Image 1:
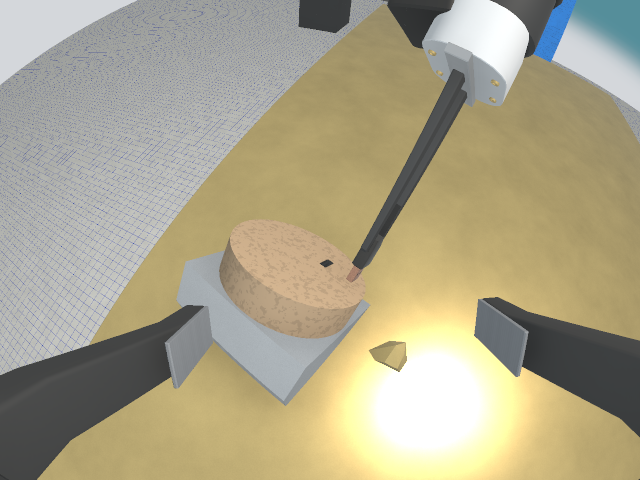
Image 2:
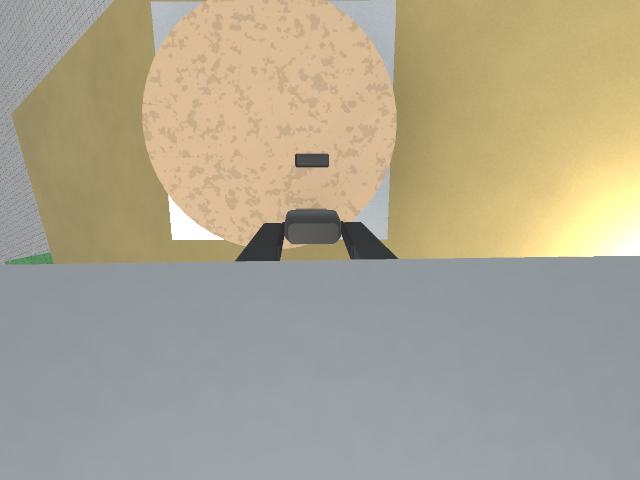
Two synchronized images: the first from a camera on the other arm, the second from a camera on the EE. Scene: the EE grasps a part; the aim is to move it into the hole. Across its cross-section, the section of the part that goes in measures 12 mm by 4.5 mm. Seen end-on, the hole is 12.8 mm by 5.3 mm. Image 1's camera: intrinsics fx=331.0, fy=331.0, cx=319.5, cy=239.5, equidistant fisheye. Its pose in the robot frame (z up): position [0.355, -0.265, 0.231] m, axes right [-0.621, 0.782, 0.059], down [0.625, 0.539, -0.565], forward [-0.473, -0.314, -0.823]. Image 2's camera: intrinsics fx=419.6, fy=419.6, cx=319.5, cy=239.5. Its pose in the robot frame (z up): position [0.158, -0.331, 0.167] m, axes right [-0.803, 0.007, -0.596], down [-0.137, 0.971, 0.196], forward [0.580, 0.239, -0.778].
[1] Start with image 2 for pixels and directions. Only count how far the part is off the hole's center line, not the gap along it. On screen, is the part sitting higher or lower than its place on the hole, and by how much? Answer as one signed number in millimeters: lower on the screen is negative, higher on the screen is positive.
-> -20 mm
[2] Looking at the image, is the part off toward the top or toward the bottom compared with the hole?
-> It's off toward the bottom of the image.
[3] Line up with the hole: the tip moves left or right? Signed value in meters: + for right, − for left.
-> 0.000
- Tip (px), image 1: (351, 278)
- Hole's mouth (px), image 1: (326, 263)
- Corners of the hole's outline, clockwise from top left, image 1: (319, 263), (327, 259), (334, 263), (325, 267)
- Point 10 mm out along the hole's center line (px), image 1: (333, 251)
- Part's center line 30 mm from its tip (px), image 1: (374, 240)
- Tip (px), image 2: (311, 214)
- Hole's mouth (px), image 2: (312, 160)
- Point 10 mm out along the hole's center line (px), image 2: (311, 162)
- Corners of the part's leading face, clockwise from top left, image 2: (295, 208), (326, 208), (326, 219), (295, 220)
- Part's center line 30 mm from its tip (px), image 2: (313, 231)
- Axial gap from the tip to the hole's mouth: 0.002 m
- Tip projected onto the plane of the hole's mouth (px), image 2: (311, 213)
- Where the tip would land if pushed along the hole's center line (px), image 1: (350, 280)
